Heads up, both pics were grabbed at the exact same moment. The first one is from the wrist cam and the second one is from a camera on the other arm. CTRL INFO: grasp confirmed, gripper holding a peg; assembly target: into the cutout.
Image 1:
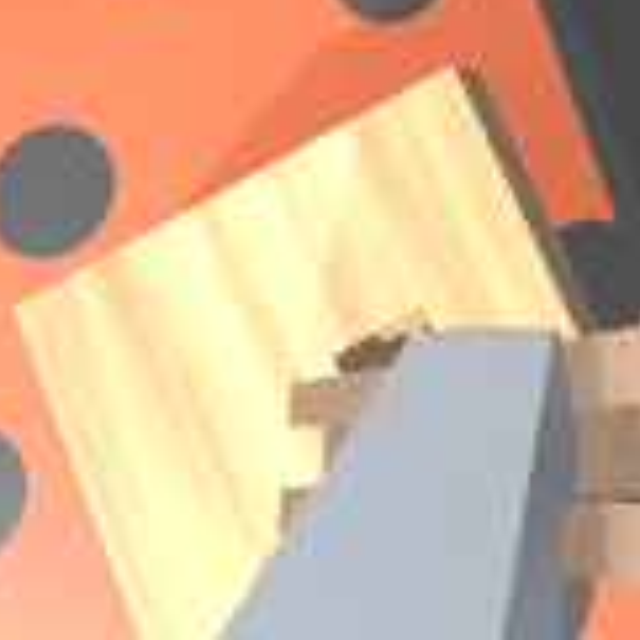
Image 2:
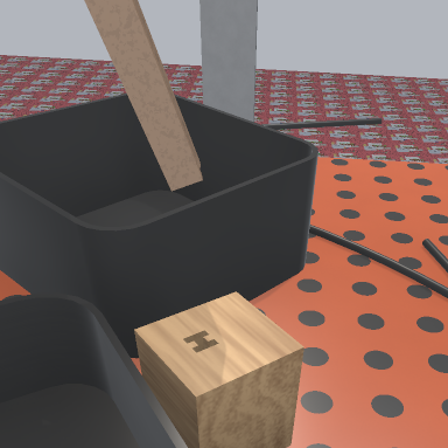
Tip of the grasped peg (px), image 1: (350, 454)
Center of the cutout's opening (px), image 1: (398, 377)
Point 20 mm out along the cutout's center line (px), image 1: (371, 418)
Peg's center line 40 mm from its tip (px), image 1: (598, 450)
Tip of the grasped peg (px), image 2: (186, 176)
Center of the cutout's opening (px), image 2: (200, 341)
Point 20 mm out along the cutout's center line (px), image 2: (197, 279)
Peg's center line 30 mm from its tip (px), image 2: (119, 16)
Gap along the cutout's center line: 4.66 cm
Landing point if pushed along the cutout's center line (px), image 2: (196, 345)
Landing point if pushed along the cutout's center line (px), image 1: (418, 347)
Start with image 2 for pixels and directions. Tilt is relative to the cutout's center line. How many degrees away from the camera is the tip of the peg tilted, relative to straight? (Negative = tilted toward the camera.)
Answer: 9°
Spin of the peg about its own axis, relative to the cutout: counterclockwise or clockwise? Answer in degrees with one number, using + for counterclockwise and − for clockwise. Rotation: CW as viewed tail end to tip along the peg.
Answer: -29
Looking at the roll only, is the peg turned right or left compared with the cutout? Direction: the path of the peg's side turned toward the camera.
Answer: Left
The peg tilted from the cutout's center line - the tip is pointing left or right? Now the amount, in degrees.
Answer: Right, 19°
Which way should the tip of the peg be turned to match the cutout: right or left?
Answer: Left
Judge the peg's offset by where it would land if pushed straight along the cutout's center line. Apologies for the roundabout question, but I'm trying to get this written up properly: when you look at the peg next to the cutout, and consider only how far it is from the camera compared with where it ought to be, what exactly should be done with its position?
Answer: Move it farther from the camera
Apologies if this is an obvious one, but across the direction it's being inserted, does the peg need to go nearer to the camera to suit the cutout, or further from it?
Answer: further
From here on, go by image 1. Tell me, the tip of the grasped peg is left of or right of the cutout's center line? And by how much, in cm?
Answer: Right, 0.14 cm
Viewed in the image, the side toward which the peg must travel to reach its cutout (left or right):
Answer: Left
